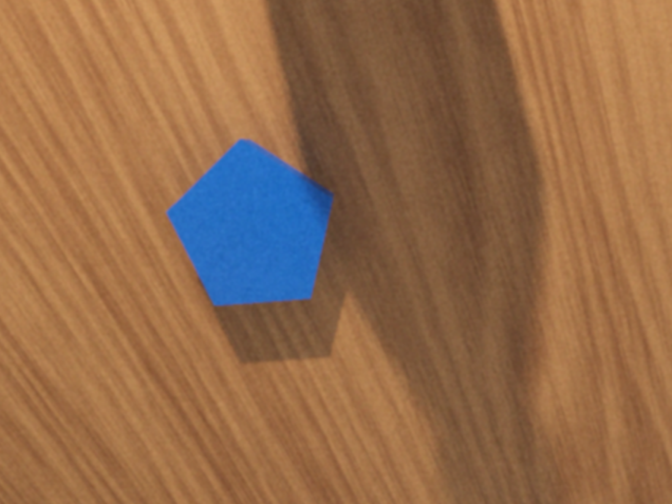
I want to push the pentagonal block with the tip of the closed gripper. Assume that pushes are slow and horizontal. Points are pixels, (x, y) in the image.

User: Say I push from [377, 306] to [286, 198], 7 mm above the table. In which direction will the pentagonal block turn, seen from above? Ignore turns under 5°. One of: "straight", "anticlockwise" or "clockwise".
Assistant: anticlockwise
